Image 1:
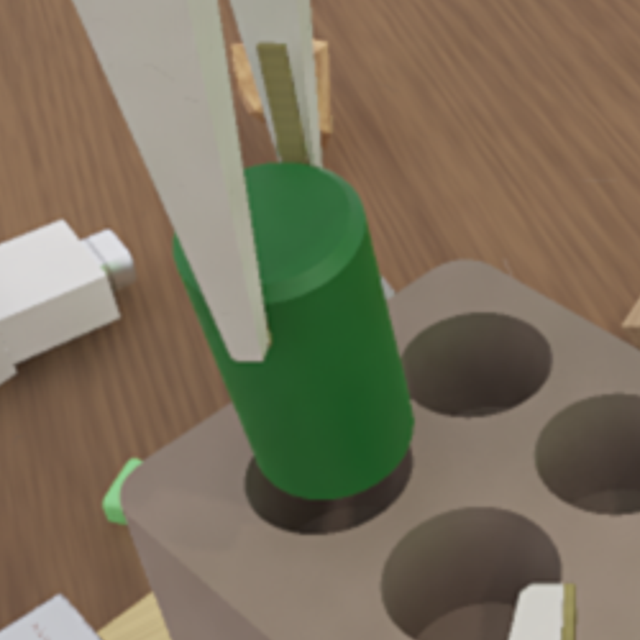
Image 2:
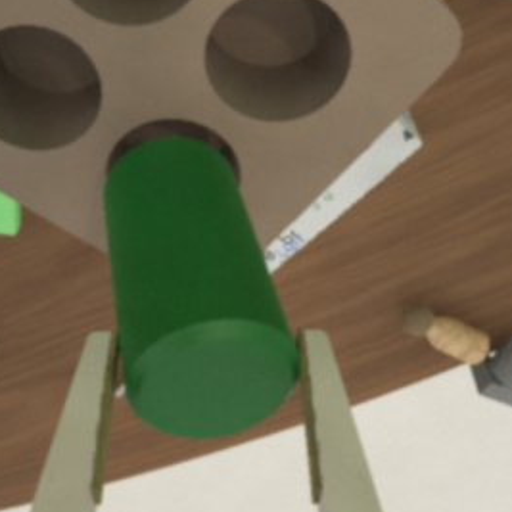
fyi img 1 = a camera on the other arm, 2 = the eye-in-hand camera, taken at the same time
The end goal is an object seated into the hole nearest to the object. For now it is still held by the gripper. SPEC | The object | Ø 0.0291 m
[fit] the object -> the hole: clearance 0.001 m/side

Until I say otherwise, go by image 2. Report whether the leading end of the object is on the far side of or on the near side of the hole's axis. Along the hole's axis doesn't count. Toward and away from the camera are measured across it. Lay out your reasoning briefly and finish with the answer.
Image 2: leading end at (168, 190), hole at (173, 177)
Image 1: leading end at (335, 436), hole at (329, 469)
Let g be the gap along the axis, d the offset away from image 2's camera, and s the offset to the right in image 2
s ≈ -0.7 mm
In image 2 it looks 2.9 mm out along the axis: 0.57 g + 0.82 d = 2.9
In image 1 it looks 2.5 mm across the axis (right is positive): -0.88 d - 0.47 s = 2.5
Solving: g = 8.6 mm, d = -2.5 mm
Answer: near side

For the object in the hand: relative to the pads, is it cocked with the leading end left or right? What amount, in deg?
10 deg left

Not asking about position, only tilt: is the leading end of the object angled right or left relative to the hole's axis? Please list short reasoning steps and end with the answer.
Leading end at (168, 190)
50 mm back along its center line: (208, 357)
If it were straight, that would be at (155, 362)
The difference has a component of 52.6 px right
At about 5.97 px/mm, that's 52.6 / 5.97 = 8.8 mm
Its rear end leans asin(8.8 / 50) = 10° that way, so its leading end points left
Answer: left

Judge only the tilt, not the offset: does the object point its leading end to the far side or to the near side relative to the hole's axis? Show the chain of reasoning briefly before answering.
If it were straight, the object would be seen about 36° from end-on
It's seen about 35° from end-on
Its rear end leans 36 - 35 = 1° to the near side, so its leading end points to the far side
Answer: far side

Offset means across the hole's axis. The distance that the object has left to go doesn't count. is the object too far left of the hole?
yes

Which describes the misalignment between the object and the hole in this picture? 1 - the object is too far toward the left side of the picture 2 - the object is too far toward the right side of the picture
1
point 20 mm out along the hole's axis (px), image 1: (311, 392)
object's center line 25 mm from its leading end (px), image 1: (309, 353)
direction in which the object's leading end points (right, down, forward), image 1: [0.03, 0.65, 0.76]
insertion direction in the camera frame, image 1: [0.03, 0.77, 0.63]
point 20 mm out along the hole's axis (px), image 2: (169, 231)
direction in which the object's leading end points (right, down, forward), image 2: [-0.17, -0.54, 0.83]
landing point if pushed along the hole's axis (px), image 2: (170, 168)
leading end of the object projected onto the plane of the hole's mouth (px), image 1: (342, 468)
